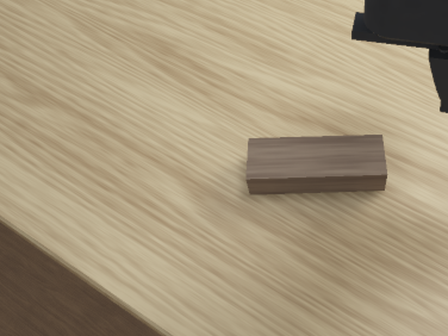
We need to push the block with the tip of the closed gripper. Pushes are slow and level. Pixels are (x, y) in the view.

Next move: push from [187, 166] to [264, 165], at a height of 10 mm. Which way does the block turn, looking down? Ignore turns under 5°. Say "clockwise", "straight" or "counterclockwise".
straight
